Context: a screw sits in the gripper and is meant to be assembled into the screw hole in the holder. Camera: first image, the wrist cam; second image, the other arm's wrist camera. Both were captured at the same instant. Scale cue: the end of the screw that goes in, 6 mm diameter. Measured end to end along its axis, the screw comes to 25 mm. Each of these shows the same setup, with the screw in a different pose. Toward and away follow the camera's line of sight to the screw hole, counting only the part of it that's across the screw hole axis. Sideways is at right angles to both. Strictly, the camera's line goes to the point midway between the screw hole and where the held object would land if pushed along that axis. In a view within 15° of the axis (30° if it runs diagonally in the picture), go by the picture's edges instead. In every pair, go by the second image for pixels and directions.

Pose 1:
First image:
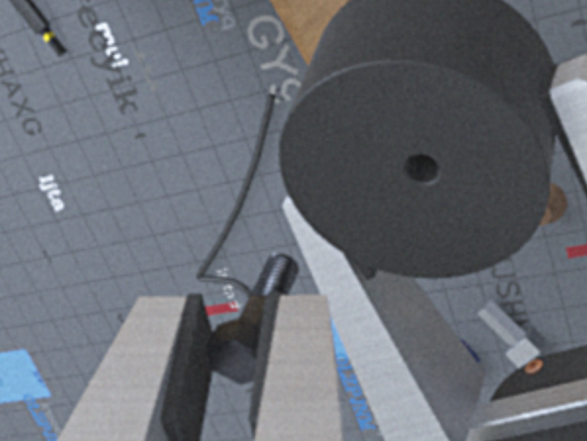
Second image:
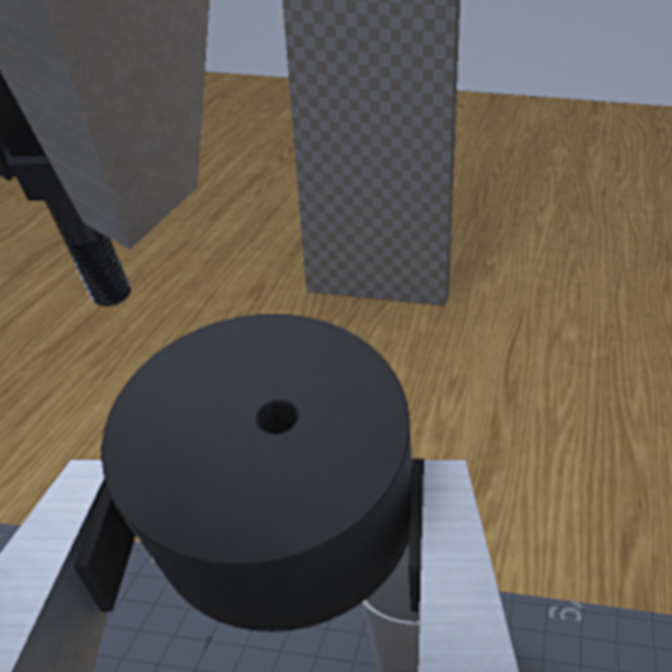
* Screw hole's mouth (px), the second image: (277, 417)
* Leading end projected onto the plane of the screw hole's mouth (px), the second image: (158, 389)
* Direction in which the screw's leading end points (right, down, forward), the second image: [0.02, 0.56, 0.83]
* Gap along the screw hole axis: 22.4 mm

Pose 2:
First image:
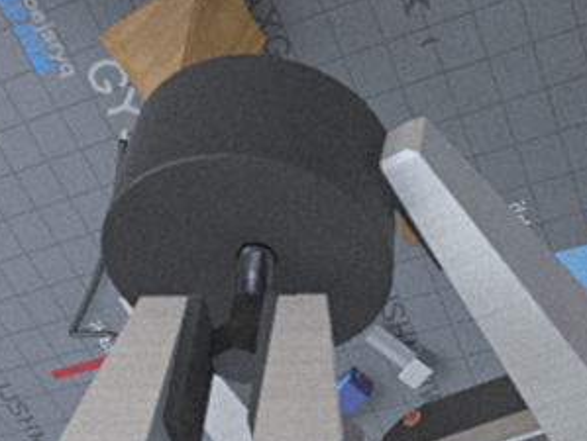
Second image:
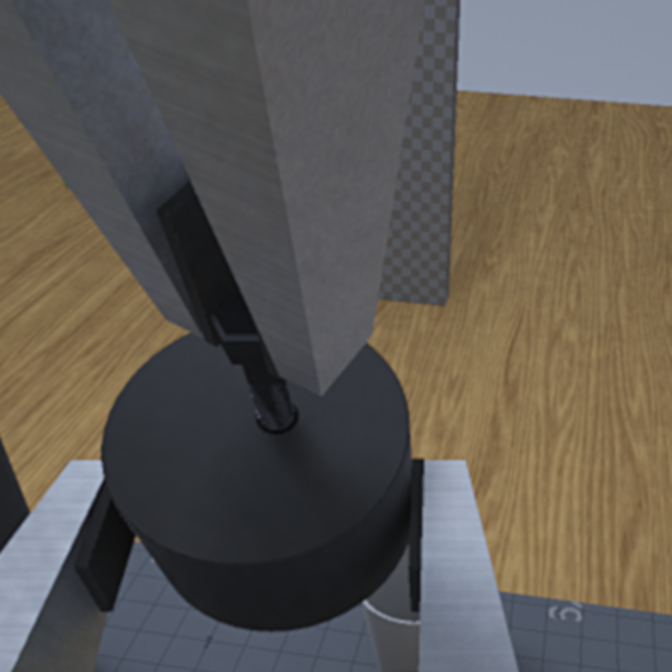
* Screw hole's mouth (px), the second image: (277, 417)
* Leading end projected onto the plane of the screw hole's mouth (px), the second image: (277, 417)
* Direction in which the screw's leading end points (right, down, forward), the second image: [0.00, 0.50, 0.87]
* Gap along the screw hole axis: 0.2 mm

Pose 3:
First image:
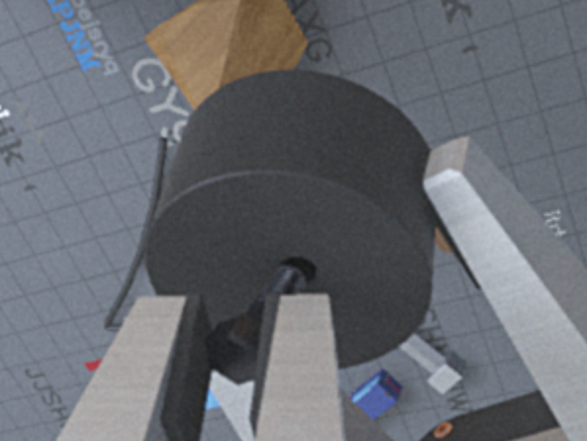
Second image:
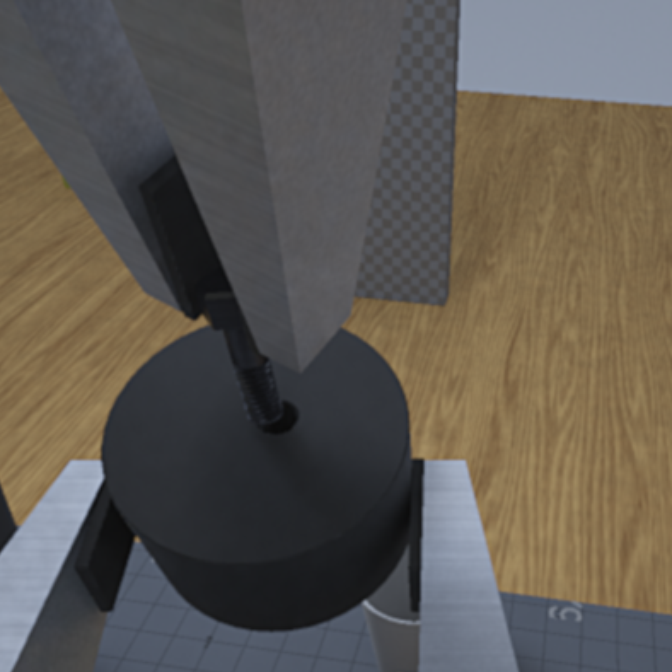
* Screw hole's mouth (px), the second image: (277, 417)
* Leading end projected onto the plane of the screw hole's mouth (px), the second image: (267, 418)
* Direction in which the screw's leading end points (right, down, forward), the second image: [0.07, 0.73, 0.68]
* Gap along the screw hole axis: 1.0 mm

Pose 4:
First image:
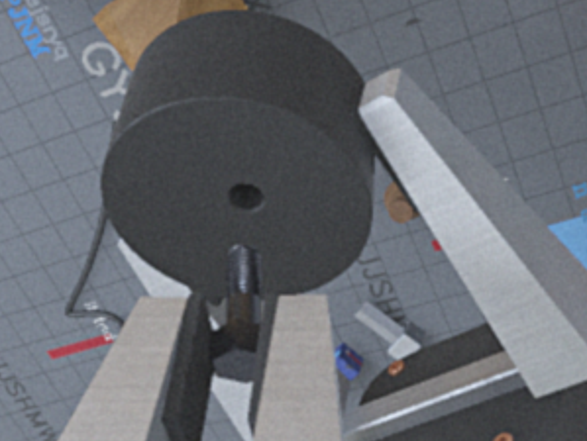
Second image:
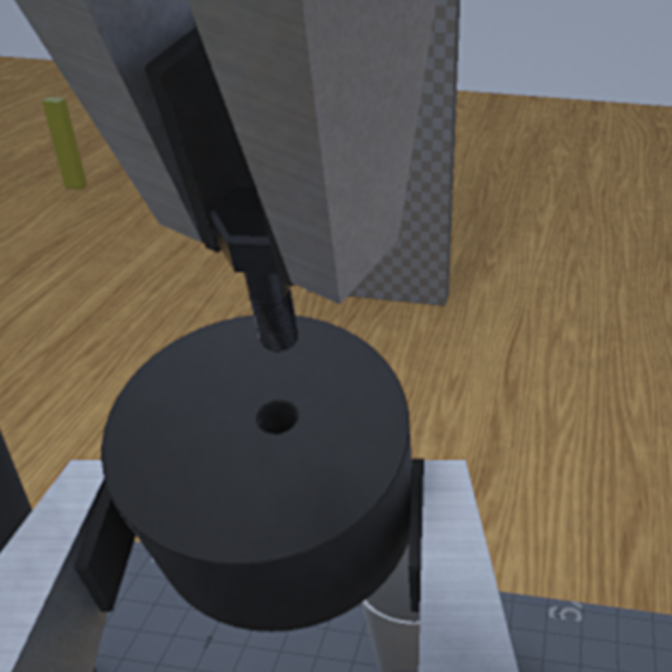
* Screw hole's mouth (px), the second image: (277, 417)
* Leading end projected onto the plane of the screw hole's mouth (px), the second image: (298, 411)
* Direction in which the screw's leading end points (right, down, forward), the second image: [-0.05, 0.43, 0.90]
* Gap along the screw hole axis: 18.4 mm

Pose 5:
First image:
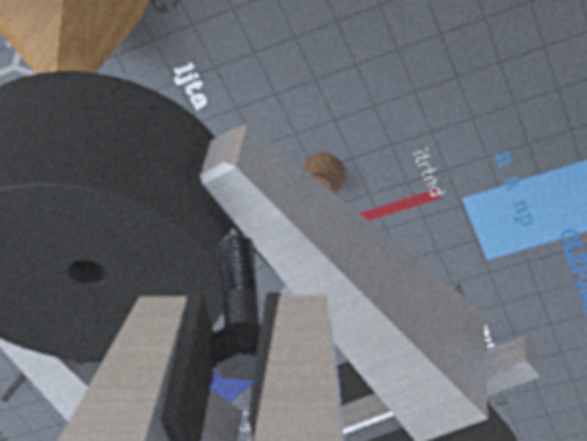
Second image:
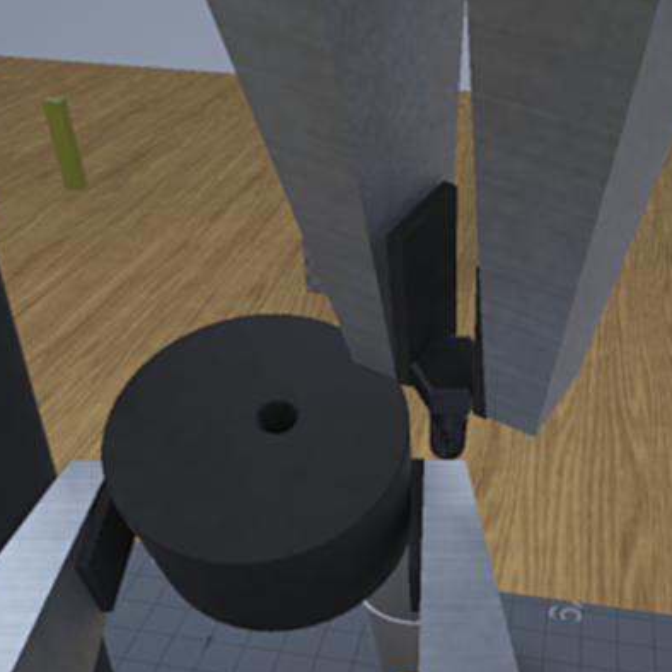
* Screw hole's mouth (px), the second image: (277, 417)
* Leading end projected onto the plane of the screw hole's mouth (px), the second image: (447, 452)
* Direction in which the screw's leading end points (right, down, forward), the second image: [-0.01, 0.38, 0.93]
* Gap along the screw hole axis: 2.2 mm
